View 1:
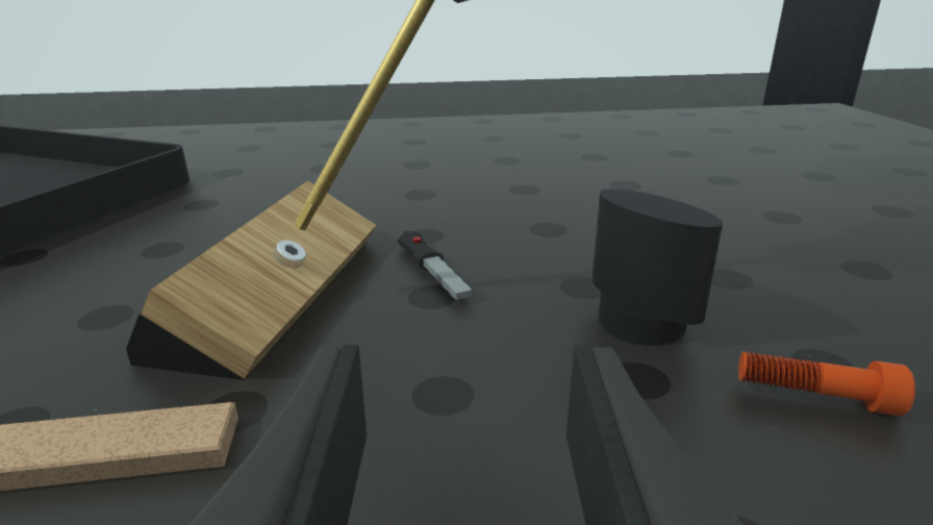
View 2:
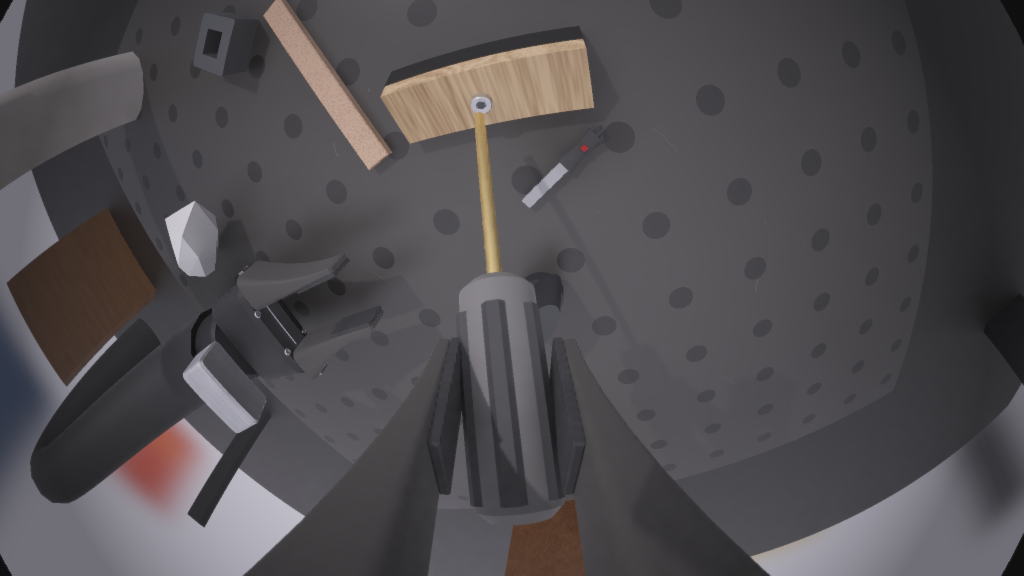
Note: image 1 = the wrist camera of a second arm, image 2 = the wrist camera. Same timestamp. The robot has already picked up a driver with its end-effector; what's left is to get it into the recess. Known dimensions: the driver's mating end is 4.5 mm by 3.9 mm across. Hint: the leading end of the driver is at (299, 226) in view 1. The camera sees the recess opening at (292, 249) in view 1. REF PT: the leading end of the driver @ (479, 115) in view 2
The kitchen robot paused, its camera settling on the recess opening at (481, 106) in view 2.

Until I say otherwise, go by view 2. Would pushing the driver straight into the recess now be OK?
No. Tilt the driver's back end 6.7° left and 2.8° away from the camera, pivoting on its tip. Twist it 14.9° counterclockwise, as seen from its back end. Move the driver 1.1 mm away from the camera. Then slide it straight in.
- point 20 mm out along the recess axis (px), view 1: (316, 202)
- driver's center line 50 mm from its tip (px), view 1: (375, 90)
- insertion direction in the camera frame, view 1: [-0.51, 0.72, 0.47]
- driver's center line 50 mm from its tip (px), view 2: (487, 200)
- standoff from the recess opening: 8.9 mm
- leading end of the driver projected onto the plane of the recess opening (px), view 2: (480, 103)
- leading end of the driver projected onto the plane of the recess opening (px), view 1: (289, 247)

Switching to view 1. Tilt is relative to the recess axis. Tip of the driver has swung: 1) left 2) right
1

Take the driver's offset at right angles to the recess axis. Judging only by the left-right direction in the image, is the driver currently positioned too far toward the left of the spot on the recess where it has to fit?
Yes

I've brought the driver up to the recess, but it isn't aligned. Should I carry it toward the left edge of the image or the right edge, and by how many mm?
The right edge, 1.1 mm
